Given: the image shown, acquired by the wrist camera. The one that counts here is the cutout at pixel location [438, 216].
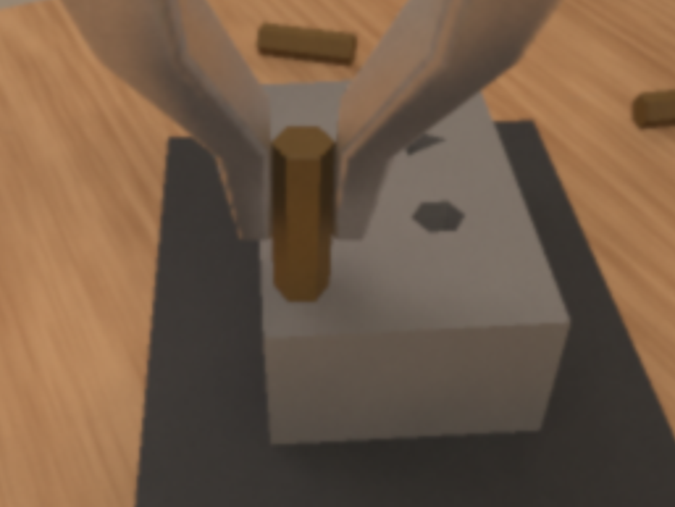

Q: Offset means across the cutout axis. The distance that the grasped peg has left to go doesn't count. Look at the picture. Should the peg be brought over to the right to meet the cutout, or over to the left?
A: right
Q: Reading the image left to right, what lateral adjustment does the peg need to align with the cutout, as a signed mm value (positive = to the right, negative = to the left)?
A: +25 mm
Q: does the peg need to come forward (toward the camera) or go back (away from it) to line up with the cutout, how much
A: back, 22 mm
